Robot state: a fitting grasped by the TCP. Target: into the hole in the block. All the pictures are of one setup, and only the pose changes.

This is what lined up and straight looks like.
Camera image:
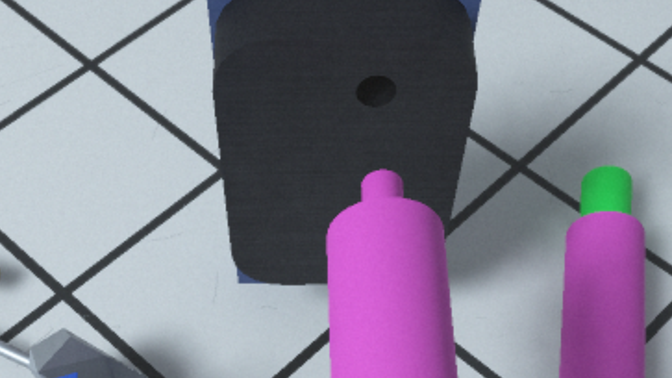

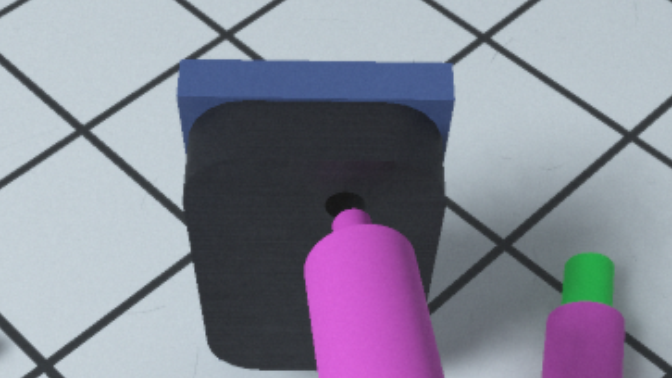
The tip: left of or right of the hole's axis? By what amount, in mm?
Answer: Right, 1.1 mm
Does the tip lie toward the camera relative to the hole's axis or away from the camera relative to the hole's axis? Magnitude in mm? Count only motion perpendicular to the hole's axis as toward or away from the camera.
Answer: Toward, 0.7 mm
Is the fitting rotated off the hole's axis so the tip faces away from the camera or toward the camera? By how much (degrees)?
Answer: Away, 9°
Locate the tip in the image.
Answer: (351, 223)
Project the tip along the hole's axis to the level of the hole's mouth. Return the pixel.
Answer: (351, 203)
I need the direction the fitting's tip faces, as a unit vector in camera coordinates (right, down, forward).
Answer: [-0.10, -0.81, 0.58]

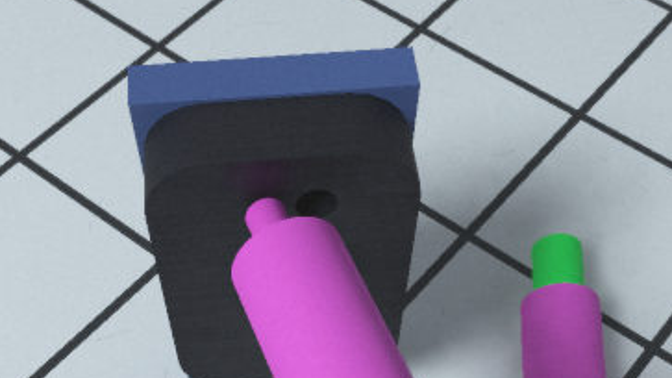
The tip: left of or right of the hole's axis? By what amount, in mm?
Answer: Left, 8.5 mm
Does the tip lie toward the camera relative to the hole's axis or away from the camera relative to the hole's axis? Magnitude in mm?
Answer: Toward, 0.7 mm
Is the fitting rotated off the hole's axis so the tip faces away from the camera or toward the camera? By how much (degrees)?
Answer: Away, 2°
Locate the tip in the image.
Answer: (264, 212)
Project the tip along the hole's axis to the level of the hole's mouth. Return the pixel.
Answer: (263, 207)
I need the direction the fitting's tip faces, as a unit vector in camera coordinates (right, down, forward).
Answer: [-0.35, -0.81, 0.46]

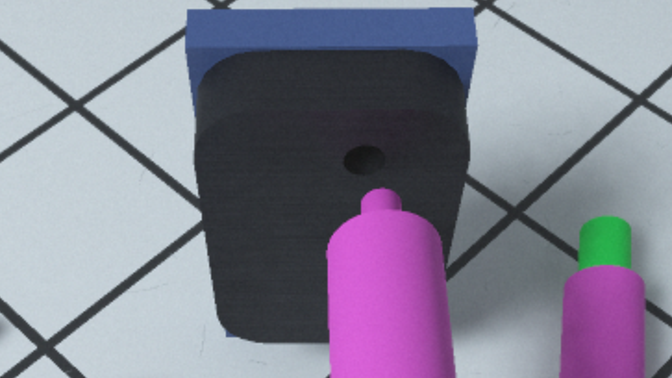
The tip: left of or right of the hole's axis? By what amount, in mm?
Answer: Right, 2.3 mm
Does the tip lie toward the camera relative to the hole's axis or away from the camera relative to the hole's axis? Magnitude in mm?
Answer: Away, 4.6 mm
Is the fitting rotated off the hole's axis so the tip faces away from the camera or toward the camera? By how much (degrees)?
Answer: Away, 5°
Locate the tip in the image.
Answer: (380, 202)
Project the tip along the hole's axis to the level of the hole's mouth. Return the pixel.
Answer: (379, 179)
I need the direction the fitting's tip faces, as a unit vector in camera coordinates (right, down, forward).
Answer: [-0.01, -0.86, 0.52]

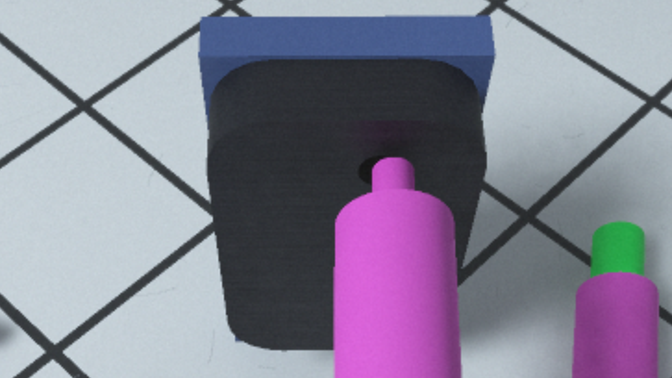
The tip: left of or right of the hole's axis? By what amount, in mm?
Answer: Right, 2.1 mm
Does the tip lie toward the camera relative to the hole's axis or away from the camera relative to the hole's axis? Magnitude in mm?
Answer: Toward, 2.1 mm
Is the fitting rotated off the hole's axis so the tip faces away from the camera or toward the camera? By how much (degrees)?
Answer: Toward, 3°
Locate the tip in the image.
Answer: (392, 170)
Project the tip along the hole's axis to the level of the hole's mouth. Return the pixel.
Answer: (392, 160)
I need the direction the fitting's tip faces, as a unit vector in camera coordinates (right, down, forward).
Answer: [0.02, -0.92, 0.39]

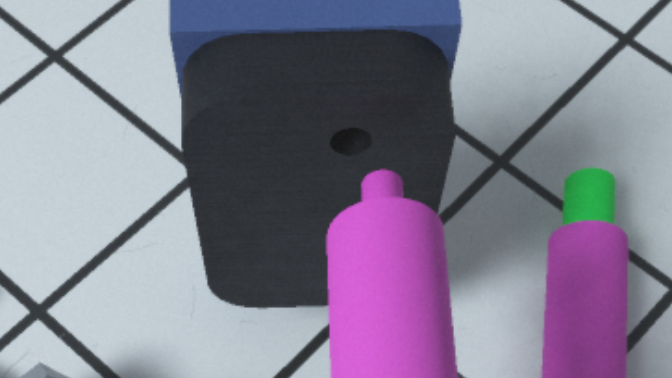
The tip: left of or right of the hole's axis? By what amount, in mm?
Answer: Right, 4.5 mm
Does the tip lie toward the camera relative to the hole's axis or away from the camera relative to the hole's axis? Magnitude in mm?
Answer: Toward, 0.3 mm
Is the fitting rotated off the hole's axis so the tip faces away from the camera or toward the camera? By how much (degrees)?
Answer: Away, 6°
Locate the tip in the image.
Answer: (381, 183)
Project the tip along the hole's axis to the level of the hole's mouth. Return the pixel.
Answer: (378, 138)
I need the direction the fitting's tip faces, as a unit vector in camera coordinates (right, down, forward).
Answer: [-0.01, -0.90, 0.44]

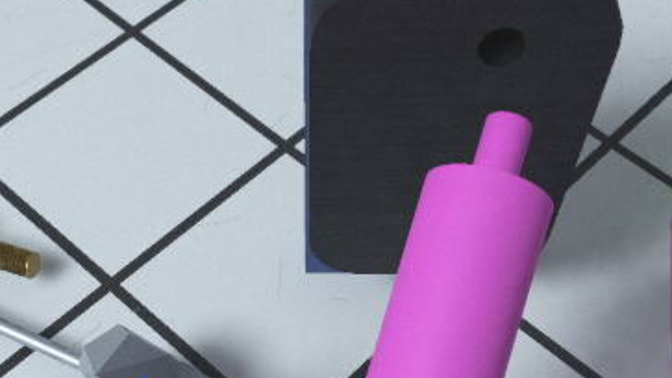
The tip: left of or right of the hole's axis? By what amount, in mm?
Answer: Left, 0.3 mm
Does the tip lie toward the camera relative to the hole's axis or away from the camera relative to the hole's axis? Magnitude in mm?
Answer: Away, 1.4 mm
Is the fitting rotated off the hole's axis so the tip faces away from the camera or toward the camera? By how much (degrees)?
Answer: Toward, 16°
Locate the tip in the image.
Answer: (509, 122)
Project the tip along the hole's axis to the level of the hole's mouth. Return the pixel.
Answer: (500, 55)
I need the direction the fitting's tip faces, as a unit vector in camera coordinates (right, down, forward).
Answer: [0.29, -0.96, 0.07]

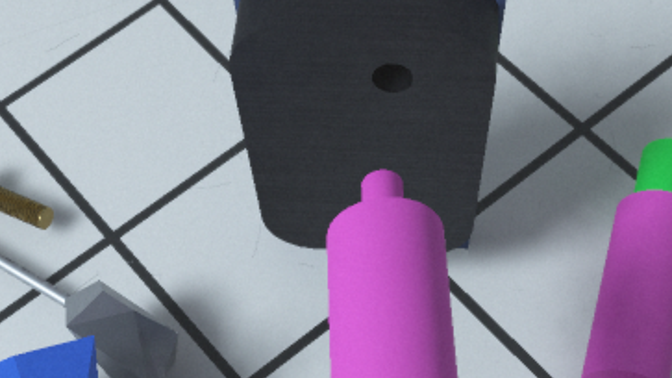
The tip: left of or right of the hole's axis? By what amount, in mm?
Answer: 0.0 mm
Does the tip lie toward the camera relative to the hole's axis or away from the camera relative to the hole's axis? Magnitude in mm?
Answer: 0.0 mm
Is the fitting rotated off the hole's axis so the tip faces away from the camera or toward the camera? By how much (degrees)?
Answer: Away, 7°
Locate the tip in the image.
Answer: (381, 183)
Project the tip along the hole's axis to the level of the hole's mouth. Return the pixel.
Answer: (392, 78)
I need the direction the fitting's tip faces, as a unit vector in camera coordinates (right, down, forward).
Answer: [-0.01, -0.90, 0.44]
